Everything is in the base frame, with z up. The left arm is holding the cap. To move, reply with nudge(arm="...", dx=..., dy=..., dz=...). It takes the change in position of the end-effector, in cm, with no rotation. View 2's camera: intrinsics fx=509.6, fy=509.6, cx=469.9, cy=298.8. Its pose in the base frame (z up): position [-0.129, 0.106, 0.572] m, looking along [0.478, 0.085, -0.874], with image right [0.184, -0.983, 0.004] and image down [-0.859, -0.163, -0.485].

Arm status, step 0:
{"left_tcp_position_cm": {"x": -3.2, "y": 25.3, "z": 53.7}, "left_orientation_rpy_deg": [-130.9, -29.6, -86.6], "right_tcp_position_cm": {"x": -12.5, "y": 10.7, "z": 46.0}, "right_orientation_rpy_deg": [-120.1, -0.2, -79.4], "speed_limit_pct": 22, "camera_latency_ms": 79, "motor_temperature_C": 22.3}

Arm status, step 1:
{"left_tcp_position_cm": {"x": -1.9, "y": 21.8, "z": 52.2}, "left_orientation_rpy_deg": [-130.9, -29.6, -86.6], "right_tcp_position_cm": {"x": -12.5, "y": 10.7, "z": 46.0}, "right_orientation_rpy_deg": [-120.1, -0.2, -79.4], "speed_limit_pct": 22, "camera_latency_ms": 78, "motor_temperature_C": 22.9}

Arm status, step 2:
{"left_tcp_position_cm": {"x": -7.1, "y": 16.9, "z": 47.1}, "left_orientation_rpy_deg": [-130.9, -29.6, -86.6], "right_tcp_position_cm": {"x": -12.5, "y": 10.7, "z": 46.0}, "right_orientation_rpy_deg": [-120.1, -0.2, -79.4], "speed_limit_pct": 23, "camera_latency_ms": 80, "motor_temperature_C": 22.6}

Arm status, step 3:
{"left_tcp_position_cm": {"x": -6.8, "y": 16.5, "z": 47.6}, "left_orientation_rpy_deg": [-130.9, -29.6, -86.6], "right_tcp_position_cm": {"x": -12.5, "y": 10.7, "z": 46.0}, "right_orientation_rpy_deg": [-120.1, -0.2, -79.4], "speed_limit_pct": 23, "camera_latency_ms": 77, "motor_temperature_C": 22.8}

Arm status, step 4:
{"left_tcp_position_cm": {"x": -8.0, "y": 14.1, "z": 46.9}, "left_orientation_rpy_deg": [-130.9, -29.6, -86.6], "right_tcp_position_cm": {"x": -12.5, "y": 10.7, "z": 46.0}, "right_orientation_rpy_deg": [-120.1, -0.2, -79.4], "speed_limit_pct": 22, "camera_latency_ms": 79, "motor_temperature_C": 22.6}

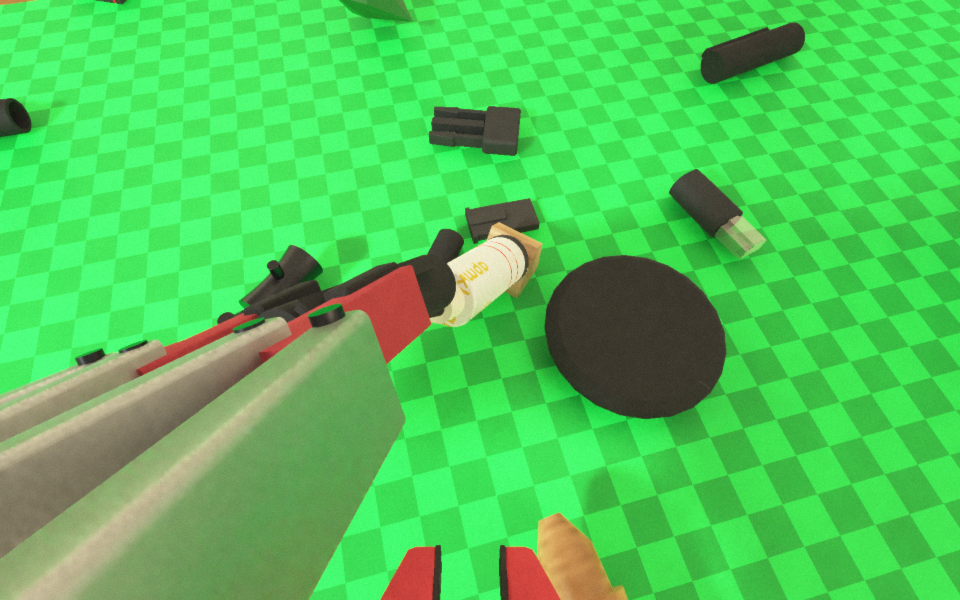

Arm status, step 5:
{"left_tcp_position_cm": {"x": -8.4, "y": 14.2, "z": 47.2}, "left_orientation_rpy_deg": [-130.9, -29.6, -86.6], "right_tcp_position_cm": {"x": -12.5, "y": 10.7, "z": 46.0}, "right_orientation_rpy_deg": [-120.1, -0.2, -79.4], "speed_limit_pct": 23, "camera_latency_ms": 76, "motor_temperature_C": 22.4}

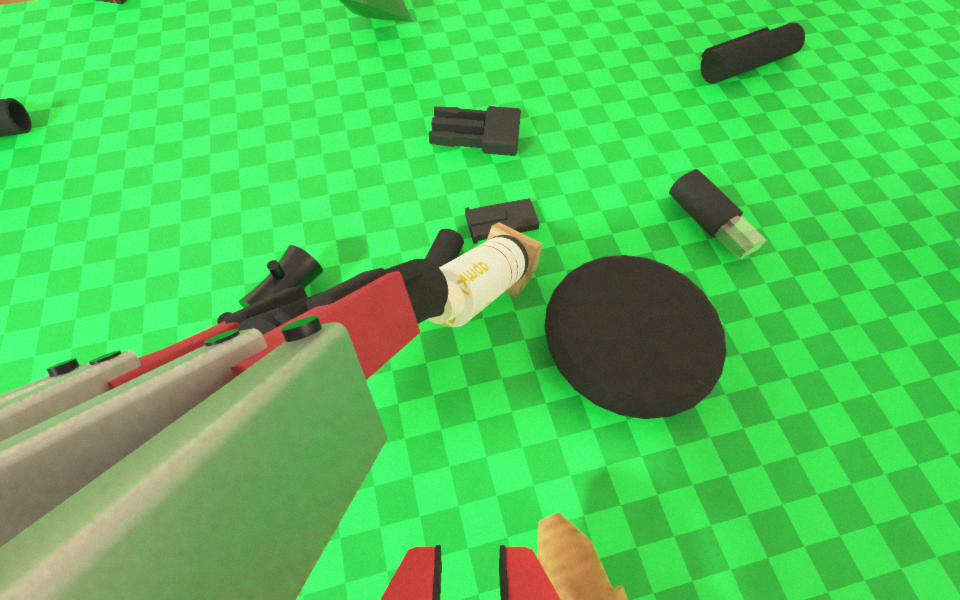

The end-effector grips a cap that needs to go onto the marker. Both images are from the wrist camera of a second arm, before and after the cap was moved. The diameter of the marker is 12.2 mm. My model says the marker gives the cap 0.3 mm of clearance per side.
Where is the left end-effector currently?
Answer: {"x": -8.4, "y": 14.2, "z": 47.2}
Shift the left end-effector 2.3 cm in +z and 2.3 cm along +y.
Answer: nudge(arm="left", dx=0.0, dy=2.3, dz=2.3)
